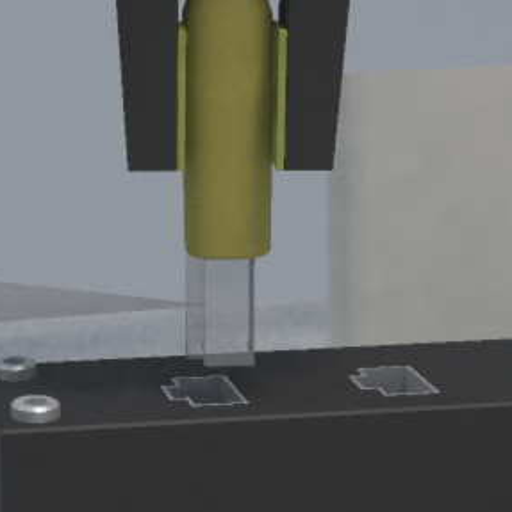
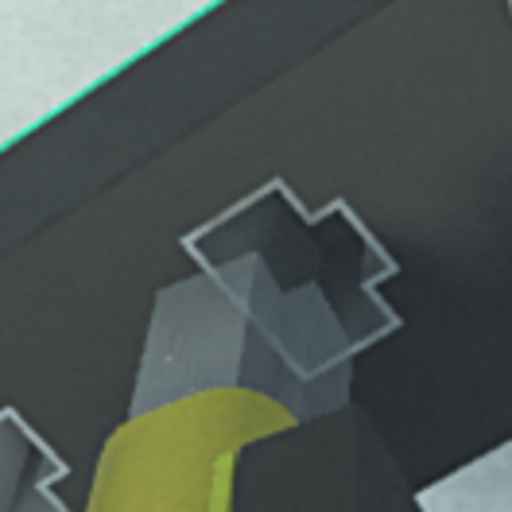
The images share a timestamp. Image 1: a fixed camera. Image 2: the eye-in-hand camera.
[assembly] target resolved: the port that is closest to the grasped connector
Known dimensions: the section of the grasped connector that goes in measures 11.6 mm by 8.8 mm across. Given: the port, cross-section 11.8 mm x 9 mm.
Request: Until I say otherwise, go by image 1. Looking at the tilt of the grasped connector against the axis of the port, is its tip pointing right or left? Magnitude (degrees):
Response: right, 1°

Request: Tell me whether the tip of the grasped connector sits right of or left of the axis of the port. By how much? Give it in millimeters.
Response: right, 2 mm

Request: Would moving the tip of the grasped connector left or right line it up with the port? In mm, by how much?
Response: left, 2 mm

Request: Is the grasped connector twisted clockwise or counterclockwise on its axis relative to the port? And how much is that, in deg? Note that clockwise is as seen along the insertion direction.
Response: clockwise, 11°

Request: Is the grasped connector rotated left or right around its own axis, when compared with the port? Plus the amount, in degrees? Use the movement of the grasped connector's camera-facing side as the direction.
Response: left, 11°
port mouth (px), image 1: (208, 390)
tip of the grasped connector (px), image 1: (226, 354)
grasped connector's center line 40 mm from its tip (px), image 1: (226, 61)
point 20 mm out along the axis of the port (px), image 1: (212, 248)
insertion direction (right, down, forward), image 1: [0.01, 0.95, 0.31]
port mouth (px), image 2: (292, 282)
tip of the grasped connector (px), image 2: (252, 344)
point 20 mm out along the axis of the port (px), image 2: (260, 480)
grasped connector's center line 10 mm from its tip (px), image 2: (237, 442)
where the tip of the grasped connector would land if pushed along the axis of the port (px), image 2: (260, 299)
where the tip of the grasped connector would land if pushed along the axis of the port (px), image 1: (226, 390)
